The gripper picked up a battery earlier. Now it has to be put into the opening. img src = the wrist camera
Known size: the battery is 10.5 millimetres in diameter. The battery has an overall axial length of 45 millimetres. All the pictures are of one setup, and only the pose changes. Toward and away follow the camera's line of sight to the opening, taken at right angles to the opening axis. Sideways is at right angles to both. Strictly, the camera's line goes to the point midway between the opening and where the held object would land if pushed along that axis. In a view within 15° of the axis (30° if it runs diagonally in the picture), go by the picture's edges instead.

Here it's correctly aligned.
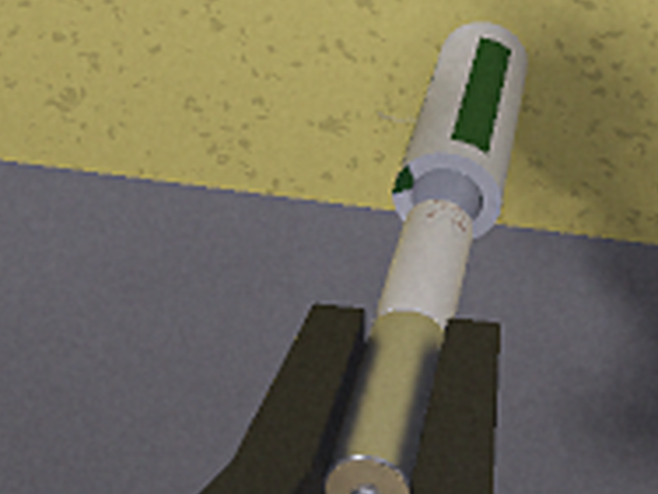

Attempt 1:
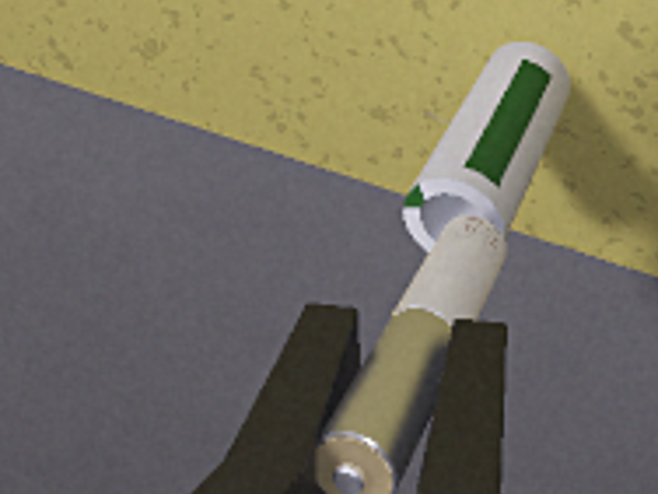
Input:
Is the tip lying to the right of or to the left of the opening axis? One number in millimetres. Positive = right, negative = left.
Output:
4.5
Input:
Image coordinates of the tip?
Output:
(474, 244)
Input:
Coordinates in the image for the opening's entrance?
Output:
(453, 222)
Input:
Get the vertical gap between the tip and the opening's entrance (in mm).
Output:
6.5

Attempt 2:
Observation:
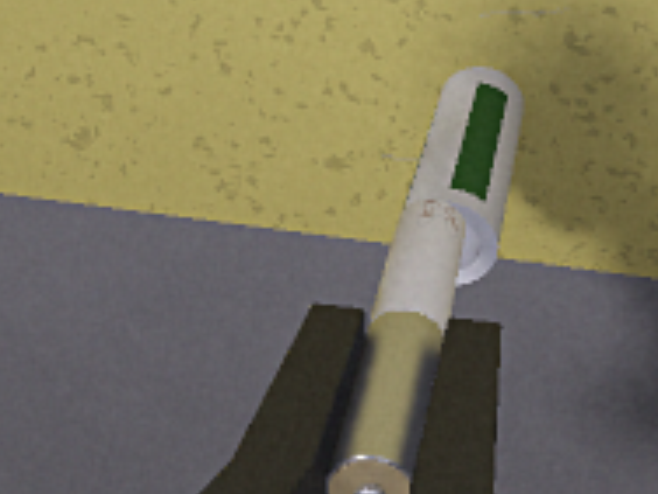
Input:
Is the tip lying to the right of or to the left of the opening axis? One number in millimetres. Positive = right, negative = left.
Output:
-3.0
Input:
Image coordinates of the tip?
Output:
(432, 225)
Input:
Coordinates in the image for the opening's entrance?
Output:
(446, 244)
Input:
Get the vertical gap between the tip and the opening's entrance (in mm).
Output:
10.4

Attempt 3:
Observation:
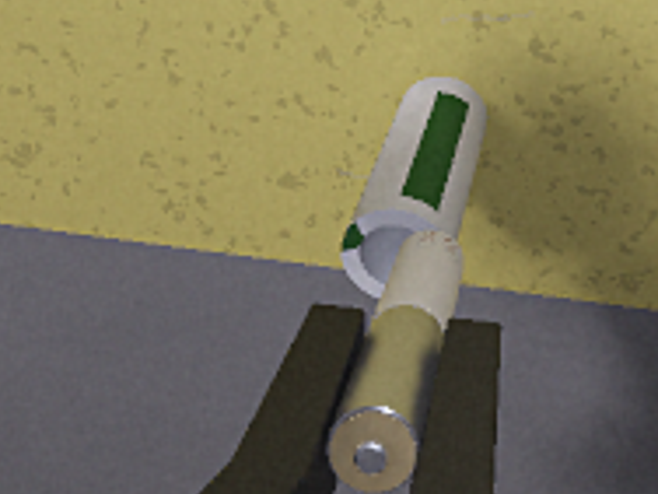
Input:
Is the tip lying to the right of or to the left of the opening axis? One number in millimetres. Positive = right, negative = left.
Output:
5.4
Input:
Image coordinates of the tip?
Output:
(430, 260)
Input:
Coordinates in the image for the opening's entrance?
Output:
(395, 256)
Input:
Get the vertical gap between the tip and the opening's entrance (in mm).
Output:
1.1

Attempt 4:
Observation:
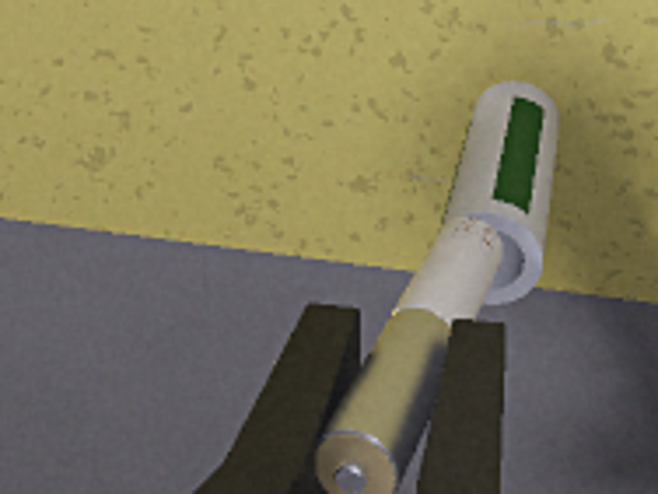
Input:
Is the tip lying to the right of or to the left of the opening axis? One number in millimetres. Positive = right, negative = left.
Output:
-3.0
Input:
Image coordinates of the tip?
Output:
(471, 246)
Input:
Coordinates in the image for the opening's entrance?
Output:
(487, 259)
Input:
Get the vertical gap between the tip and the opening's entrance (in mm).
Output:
4.0

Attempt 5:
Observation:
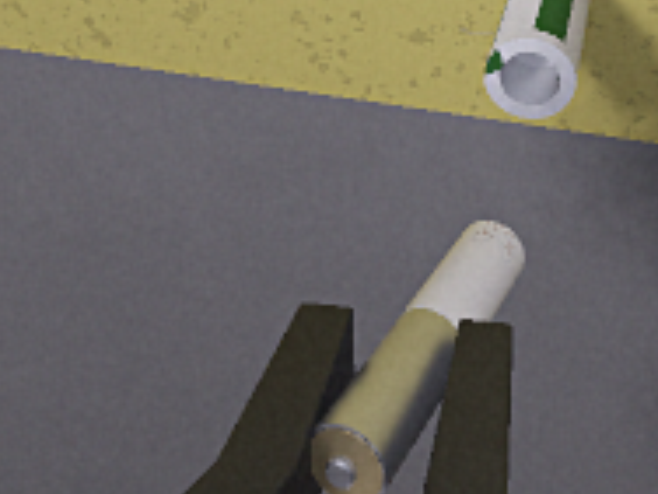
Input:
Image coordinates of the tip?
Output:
(493, 250)
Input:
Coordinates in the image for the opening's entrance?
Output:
(529, 79)
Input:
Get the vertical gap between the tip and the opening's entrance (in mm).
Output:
39.9

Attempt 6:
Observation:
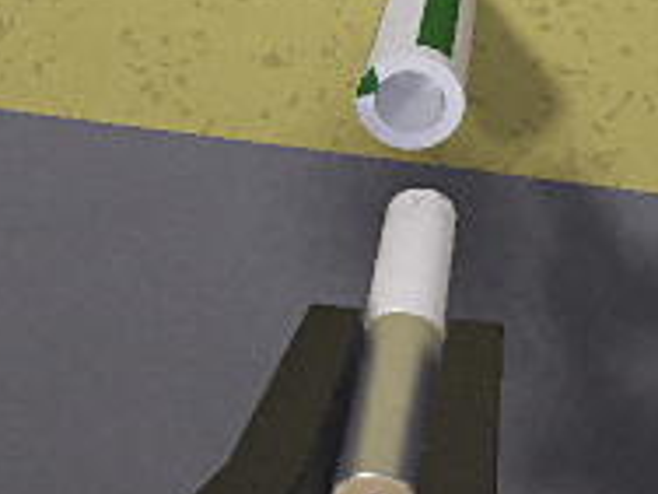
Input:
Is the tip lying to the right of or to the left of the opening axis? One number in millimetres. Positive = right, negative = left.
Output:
5.0
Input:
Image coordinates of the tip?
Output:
(421, 213)
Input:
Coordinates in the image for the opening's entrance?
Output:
(410, 102)
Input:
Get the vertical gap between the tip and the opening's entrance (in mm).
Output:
14.4

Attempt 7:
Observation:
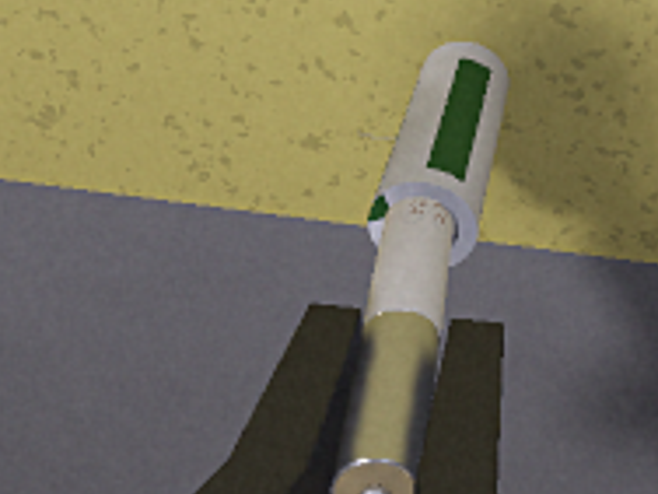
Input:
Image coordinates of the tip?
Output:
(419, 222)
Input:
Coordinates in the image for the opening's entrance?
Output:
(422, 226)
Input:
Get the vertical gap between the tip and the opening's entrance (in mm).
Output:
3.4
